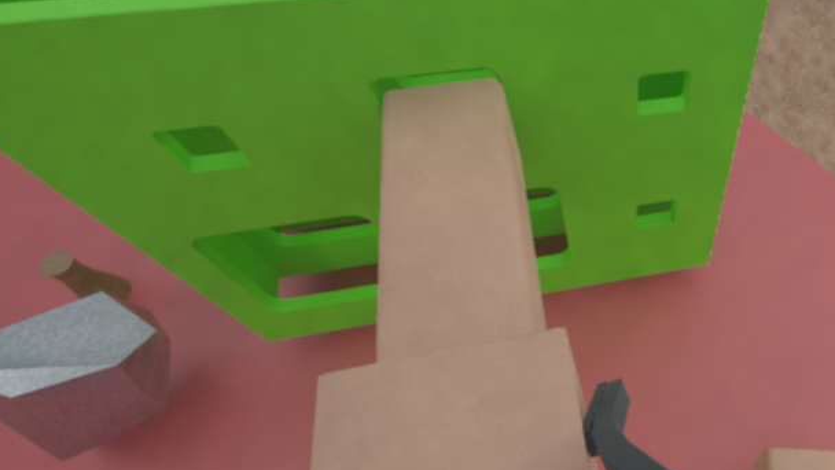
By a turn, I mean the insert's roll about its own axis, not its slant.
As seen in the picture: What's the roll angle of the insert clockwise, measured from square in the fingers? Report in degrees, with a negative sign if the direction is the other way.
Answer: 15.9
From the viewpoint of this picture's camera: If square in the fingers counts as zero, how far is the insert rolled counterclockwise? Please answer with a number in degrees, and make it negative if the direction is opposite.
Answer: -15.9
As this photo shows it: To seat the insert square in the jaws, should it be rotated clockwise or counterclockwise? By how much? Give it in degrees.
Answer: 15.9° counterclockwise
